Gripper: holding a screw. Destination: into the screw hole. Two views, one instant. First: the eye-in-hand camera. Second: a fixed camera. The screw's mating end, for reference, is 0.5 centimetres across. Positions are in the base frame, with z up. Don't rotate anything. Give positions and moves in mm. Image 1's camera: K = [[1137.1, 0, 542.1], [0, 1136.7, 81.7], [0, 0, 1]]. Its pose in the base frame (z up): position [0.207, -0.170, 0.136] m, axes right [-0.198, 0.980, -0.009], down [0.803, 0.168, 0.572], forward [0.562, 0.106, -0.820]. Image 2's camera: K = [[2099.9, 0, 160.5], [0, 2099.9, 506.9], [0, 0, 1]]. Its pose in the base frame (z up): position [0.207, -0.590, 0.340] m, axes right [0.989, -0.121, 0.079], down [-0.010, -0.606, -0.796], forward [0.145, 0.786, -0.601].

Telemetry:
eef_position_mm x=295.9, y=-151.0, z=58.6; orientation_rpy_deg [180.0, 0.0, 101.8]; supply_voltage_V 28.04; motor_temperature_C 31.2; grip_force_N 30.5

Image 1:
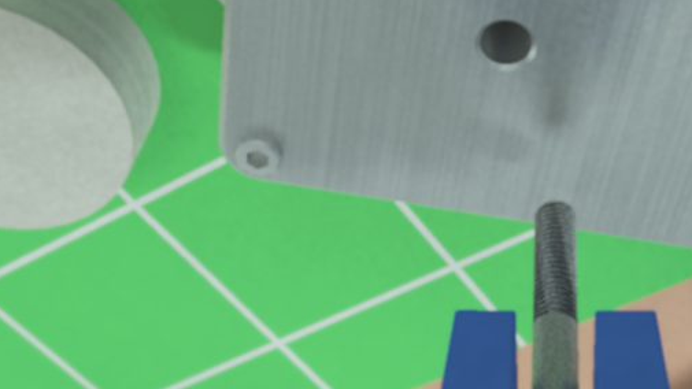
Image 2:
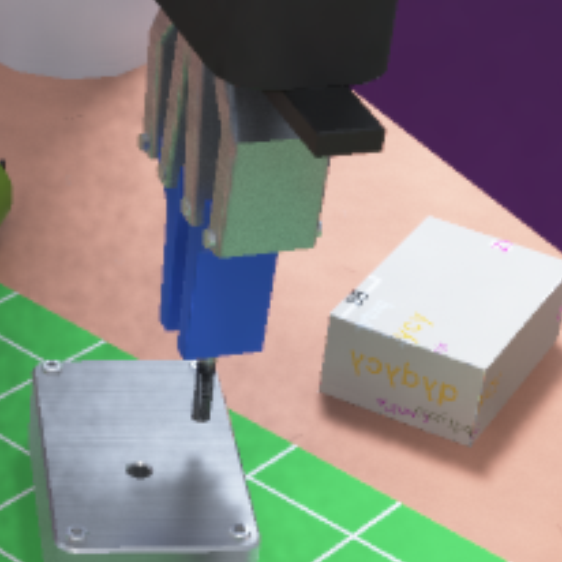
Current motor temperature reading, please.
31.2 C

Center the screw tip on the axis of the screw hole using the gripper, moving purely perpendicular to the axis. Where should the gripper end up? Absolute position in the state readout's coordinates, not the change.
x=279.6, y=-160.4, z=58.6

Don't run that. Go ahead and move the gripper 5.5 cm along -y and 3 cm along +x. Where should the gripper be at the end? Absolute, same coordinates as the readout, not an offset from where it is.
x=325.9, y=-206.0, z=58.6
